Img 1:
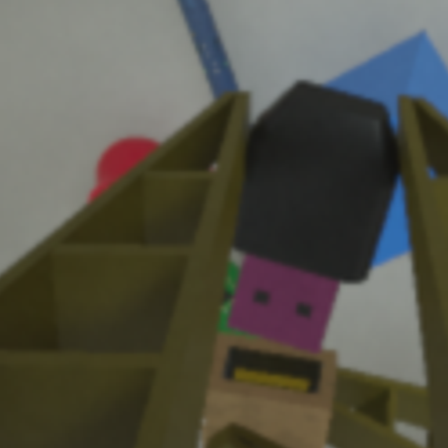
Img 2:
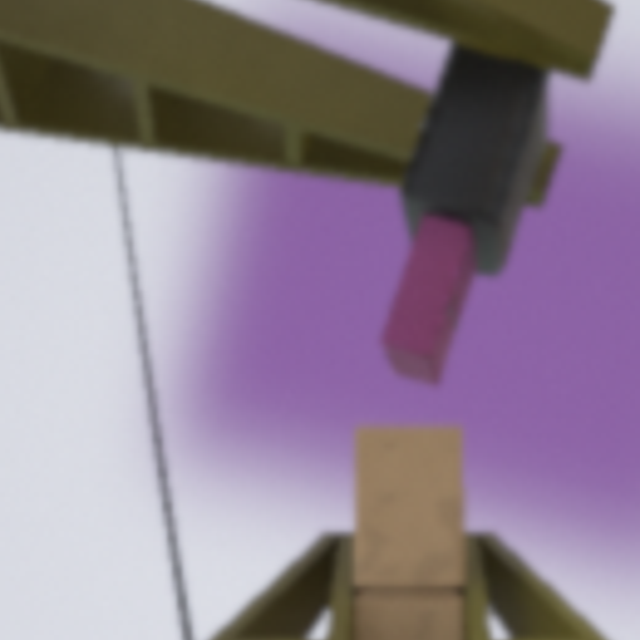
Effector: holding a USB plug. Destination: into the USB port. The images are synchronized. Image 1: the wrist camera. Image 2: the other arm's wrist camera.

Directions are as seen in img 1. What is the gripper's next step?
Tilt the USB plug's tail end 8 deg left and 18 deg to the near side, pivoting on its tip. Twist it 4 deg counterclockwise, as seen from its tail end. Then slide it straight in.
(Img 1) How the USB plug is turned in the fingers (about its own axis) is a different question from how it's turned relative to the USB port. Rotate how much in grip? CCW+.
+7°
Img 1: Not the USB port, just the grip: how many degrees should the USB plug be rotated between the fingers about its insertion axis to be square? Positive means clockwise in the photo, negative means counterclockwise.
-7°
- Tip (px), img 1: (275, 331)
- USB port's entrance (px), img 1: (272, 369)
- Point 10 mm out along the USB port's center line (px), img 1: (278, 322)
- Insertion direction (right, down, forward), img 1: [-0.09, 0.77, 0.63]
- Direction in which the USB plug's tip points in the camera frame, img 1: [-0.24, 0.90, 0.35]
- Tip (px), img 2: (409, 366)
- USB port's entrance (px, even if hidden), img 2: (409, 452)
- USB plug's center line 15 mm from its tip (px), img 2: (462, 209)
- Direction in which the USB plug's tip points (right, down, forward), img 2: [-0.31, 0.94, -0.10]
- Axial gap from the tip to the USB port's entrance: 8.0 mm
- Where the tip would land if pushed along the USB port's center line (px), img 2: (409, 453)
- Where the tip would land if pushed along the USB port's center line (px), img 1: (271, 369)
